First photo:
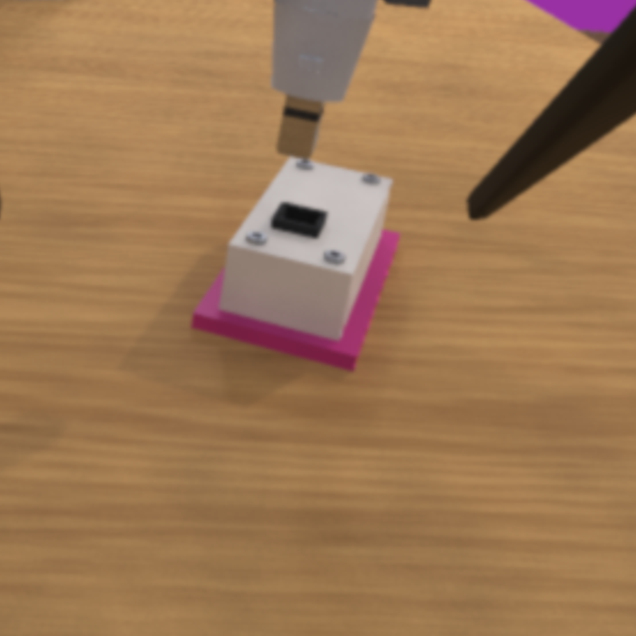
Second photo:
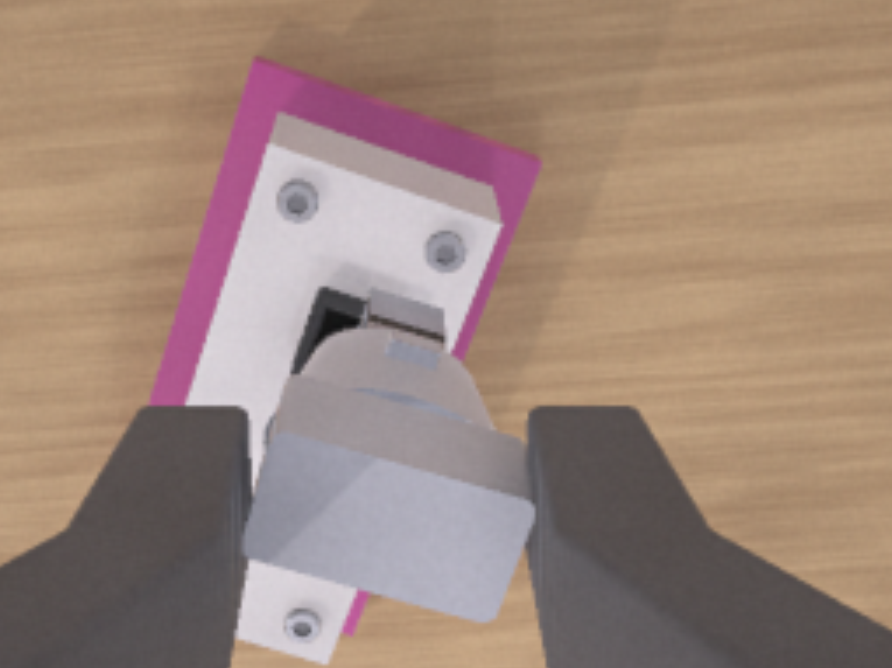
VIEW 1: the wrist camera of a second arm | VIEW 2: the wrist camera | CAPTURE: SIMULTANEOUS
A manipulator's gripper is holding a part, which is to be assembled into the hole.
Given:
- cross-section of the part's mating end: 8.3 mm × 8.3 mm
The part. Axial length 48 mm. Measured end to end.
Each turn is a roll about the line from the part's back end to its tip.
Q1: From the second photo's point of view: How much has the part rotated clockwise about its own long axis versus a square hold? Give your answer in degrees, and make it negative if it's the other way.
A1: 16.9

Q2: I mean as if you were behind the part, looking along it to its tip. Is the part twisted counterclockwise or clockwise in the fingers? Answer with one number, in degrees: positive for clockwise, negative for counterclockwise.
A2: 16.9

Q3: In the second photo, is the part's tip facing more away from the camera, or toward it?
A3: away
